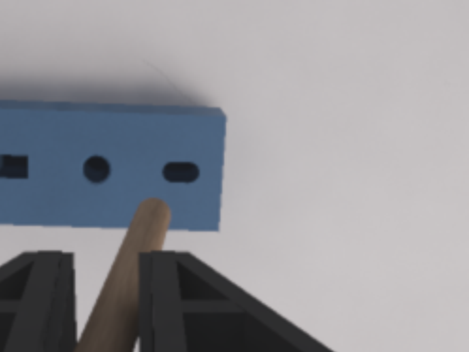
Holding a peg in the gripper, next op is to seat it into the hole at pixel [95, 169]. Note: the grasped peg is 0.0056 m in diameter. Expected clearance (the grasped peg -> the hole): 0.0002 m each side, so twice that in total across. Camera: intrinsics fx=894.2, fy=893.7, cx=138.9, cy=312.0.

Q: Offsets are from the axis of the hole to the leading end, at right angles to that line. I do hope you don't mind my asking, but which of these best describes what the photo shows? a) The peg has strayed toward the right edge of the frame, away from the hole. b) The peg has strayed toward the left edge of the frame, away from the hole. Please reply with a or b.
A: a
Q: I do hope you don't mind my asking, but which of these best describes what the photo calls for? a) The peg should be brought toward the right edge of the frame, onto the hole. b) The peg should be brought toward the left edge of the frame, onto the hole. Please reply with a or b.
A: b
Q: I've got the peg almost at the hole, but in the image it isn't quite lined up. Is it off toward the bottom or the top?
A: top
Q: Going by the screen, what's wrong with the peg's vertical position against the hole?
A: It's high
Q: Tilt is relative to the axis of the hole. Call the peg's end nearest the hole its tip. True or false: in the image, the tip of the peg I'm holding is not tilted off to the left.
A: True
